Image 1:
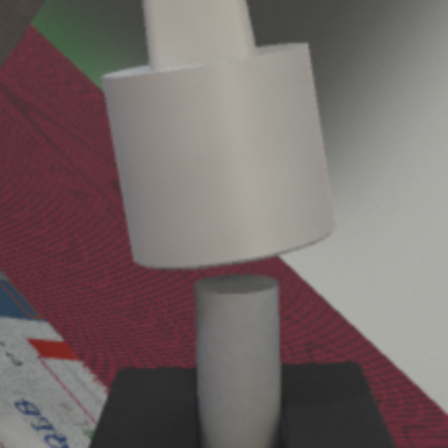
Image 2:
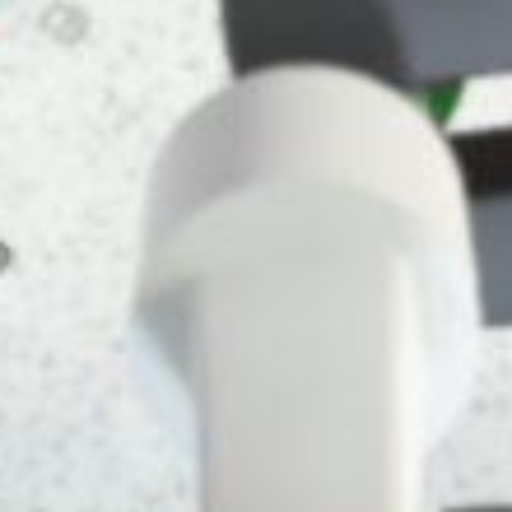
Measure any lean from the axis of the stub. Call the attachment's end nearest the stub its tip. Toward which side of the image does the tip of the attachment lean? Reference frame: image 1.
Right
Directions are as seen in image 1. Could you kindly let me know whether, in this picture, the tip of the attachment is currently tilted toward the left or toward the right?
The tip is tilted toward the right.
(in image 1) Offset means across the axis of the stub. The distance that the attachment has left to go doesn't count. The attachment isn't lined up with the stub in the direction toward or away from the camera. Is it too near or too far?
Too far
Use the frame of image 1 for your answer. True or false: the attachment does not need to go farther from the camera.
True
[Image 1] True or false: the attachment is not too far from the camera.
False
